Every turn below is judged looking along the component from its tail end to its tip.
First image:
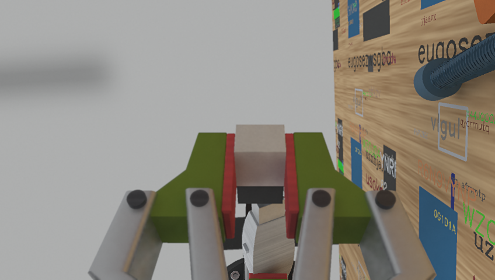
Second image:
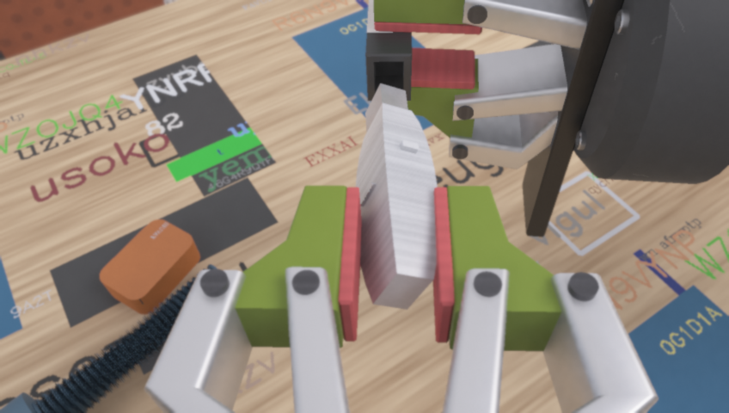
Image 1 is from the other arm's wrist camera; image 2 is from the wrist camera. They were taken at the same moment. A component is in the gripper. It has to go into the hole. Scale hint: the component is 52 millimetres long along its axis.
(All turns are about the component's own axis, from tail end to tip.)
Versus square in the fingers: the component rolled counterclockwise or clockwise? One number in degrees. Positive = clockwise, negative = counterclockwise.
24
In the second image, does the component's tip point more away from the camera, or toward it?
Away
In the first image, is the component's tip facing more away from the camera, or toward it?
Toward
